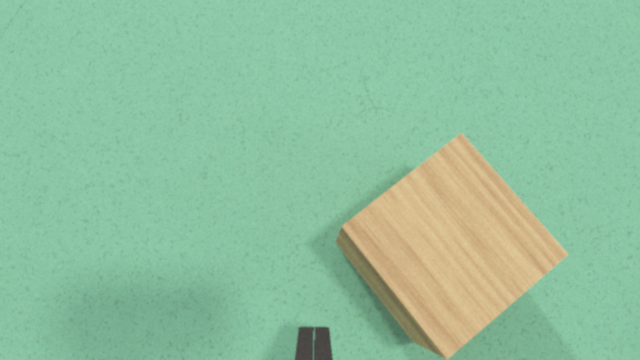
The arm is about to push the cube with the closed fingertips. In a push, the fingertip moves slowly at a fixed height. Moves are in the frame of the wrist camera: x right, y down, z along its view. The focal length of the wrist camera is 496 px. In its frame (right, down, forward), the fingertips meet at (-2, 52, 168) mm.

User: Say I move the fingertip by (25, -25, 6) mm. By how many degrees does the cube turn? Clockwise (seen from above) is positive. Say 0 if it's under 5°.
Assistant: 9

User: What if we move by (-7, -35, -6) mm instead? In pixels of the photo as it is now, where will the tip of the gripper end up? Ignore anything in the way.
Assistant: (293, 233)
